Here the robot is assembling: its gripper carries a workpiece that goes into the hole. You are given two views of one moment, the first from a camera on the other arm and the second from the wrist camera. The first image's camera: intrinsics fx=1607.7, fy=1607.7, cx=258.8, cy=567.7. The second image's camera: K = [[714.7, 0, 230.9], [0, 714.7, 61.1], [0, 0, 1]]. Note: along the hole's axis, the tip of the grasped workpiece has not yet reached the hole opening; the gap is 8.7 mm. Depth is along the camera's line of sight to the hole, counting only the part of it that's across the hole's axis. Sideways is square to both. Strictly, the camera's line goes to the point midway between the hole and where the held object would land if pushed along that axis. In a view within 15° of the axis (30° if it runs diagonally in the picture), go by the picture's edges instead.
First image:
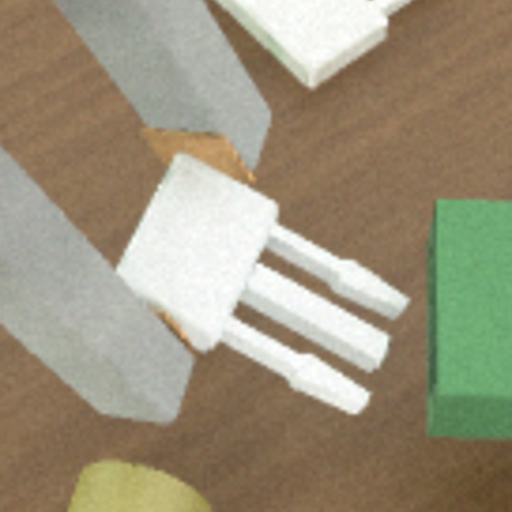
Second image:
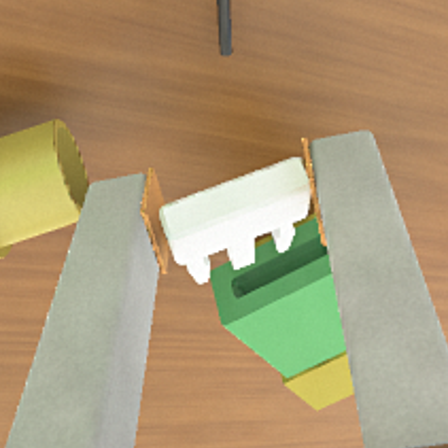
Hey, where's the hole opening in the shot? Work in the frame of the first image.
(432,317)

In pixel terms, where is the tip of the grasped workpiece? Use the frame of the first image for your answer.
(382,356)

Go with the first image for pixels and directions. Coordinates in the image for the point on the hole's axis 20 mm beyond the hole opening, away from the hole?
(320,313)

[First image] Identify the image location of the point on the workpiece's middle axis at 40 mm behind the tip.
(185,246)

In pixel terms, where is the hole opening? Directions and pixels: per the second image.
(280,266)

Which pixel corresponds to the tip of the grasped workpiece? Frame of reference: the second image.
(241,258)

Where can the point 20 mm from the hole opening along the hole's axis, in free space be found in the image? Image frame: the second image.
(248,231)

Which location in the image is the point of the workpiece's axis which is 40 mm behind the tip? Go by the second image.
(237,209)

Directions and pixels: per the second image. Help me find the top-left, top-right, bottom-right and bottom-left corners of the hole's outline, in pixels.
(229,280), (325,232), (333,251), (235,300)

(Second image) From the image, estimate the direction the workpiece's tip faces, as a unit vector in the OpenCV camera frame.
[0.03, 0.50, 0.87]

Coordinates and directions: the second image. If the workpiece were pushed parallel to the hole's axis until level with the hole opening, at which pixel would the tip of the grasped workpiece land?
(255,272)

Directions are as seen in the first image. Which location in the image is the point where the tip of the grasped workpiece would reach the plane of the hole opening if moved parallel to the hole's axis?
(431,357)

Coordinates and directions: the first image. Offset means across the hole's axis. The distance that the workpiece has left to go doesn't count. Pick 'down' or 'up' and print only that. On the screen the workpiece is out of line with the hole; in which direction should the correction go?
up

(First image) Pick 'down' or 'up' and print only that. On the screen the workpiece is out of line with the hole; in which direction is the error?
down

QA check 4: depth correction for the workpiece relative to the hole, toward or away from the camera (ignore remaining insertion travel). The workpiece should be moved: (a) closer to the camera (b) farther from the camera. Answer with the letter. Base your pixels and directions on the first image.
b

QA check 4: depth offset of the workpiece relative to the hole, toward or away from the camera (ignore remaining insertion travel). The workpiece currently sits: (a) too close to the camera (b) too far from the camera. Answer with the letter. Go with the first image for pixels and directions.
a

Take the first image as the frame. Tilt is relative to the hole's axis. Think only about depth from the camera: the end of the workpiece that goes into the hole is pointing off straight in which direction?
Away from the camera

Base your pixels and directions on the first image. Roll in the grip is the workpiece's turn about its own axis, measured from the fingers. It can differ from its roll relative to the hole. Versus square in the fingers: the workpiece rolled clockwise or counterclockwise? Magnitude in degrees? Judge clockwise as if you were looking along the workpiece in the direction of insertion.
counterclockwise, 13°

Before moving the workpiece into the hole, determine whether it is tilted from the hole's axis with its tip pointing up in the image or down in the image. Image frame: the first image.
down
